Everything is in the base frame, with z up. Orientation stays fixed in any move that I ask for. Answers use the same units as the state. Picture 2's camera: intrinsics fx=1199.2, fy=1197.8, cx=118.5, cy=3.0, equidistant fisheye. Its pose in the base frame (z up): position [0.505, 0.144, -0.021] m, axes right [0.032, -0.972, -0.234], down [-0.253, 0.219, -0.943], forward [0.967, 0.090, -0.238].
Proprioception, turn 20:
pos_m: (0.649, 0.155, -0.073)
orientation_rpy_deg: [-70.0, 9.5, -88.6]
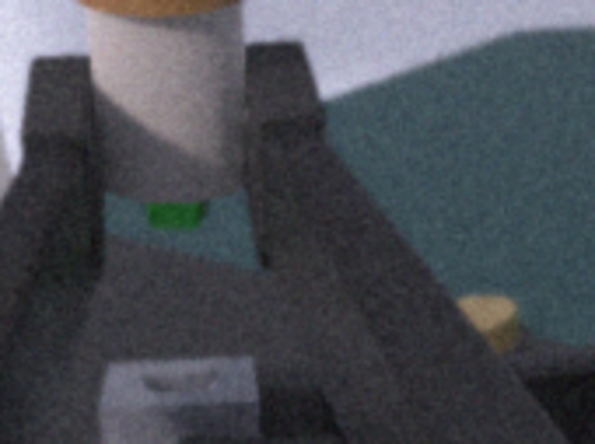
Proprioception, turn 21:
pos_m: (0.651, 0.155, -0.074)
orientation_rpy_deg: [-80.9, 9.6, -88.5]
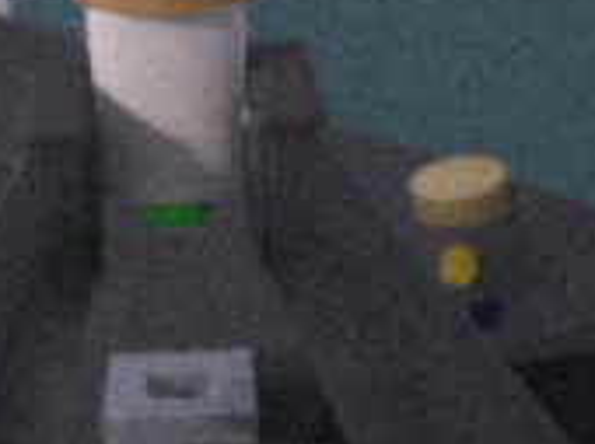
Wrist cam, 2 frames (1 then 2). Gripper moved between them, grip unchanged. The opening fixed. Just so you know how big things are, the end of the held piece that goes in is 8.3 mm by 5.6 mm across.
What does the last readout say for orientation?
[-80.9, 9.6, -88.5]
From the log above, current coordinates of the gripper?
(0.651, 0.155, -0.074)
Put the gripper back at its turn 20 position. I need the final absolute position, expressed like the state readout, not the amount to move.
(0.649, 0.155, -0.073)
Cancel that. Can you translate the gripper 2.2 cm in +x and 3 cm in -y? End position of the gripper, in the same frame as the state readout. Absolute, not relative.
(0.673, 0.125, -0.074)
